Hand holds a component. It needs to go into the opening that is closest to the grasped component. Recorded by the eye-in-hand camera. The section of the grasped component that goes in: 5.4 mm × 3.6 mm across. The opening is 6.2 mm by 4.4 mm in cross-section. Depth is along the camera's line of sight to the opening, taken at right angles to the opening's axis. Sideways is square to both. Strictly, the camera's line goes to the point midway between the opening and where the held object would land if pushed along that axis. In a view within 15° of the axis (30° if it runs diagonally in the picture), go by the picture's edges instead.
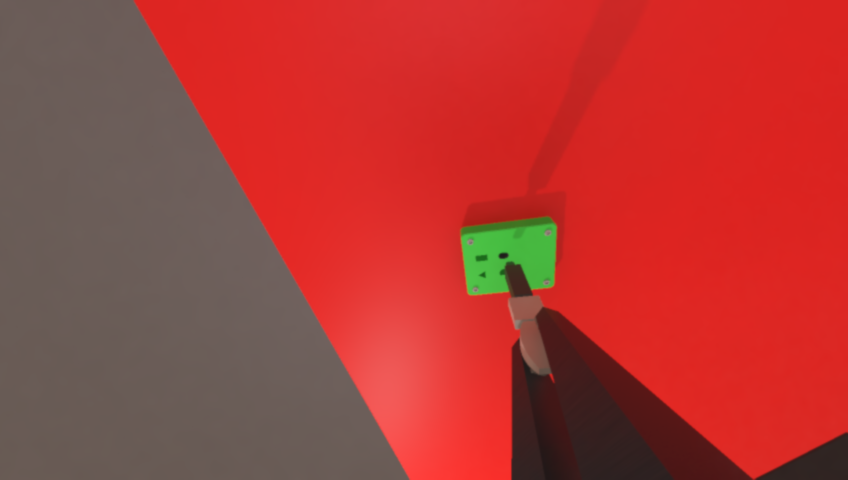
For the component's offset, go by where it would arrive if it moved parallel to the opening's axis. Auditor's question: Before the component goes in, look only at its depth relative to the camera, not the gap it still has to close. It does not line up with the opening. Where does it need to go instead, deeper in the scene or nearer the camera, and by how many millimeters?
Nearer the camera, 1.2 mm

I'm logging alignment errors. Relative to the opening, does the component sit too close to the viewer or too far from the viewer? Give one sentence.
It sits too far from the viewer.

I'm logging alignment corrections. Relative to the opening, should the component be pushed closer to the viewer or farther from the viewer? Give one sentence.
It should be pushed closer to the viewer.

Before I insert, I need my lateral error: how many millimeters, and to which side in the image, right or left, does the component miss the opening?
2.1 mm, right

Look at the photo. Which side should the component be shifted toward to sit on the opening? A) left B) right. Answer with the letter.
A

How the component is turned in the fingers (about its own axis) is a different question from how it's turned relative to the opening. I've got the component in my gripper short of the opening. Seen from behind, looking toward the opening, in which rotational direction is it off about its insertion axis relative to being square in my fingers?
Counter-clockwise

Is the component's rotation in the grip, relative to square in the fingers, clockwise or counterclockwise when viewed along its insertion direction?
Counterclockwise
